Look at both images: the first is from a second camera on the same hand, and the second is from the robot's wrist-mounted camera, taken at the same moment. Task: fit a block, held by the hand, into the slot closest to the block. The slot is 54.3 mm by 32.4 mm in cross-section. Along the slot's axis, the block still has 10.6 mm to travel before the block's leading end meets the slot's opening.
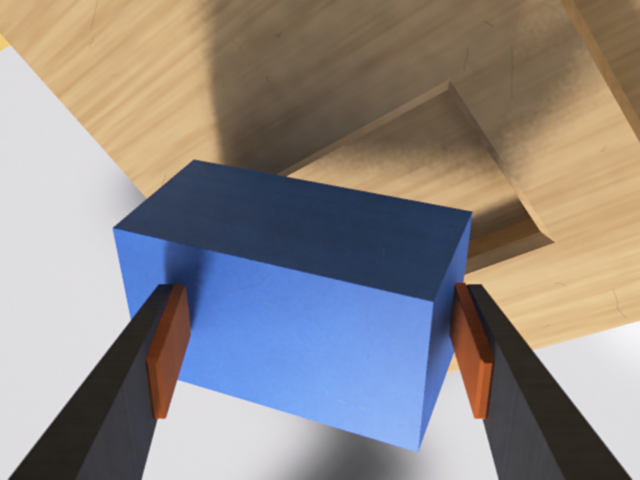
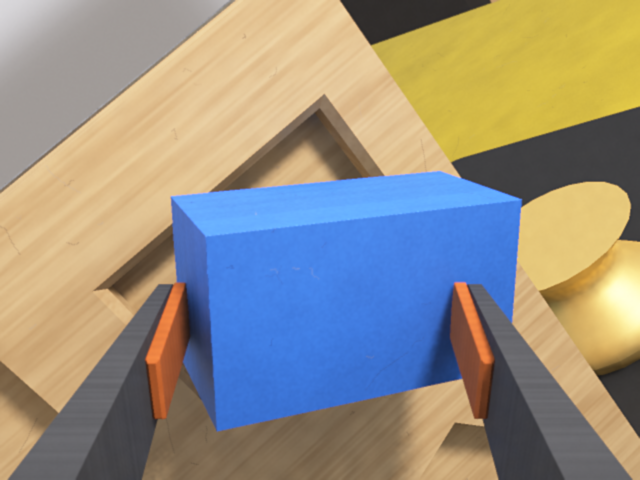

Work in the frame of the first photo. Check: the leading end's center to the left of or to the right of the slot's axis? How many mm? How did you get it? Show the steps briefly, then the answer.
Leading end at (324, 255), slot at (372, 224)
Gap along the axis ≈ 10.6 mm
Pushed straight in, it lands at (340, 223)
Its miss has a component of 28.6 px to the left
Scale that way ≈ 5.07 px/mm
Offset = 28.6 / 5.07 = 5.6 mm
Answer: Left, 5.6 mm
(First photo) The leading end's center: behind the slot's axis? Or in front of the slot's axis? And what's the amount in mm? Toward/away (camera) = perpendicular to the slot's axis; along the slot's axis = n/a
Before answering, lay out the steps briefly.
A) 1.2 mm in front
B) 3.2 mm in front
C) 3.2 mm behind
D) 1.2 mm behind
The first photo: leading end at (324, 255), slot at (372, 224)
The second photo: leading end at (315, 262), slot at (269, 258)
Let g be the gap along the axis, d the offset away from the first photo's camera, and s the offset to the right in the first photo
s ≈ -5.6 mm
In the first photo it looks 8.9 mm out along the axis: 0.62 g + 0.78 d + 0.02 s = 8.9
In the second photo it looks -5.4 mm across the axis (down is positive): -0.89 d + 0.45 s = -5.4
Solving: g = 10.5 mm, d = 3.2 mm
Answer: C
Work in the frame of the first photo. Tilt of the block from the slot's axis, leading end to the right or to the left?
Right
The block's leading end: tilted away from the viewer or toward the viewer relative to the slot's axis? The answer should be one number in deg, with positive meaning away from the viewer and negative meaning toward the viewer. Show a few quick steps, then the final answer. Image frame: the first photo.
If it were straight, the block would be seen about 43° from end-on
It's seen about 40° from end-on
Its tail end leans 43 - 40 = 3° toward the viewer, so its leading end points away from the viewer
Answer: 3
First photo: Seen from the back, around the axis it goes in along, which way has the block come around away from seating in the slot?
Clockwise
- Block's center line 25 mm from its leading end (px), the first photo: (267, 337)
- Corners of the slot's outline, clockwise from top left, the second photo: (108, 291), (322, 108), (412, 229), (218, 402)
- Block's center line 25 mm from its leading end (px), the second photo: (373, 309)
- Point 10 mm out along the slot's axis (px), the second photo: (282, 270)
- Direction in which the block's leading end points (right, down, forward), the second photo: [-0.37, -0.27, 0.89]
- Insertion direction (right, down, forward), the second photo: [-0.31, -0.21, 0.93]
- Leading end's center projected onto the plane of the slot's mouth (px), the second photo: (299, 250)
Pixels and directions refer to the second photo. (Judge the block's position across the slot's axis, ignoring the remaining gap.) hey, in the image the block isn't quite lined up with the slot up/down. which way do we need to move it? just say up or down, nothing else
down
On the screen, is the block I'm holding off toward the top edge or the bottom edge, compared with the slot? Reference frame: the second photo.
top
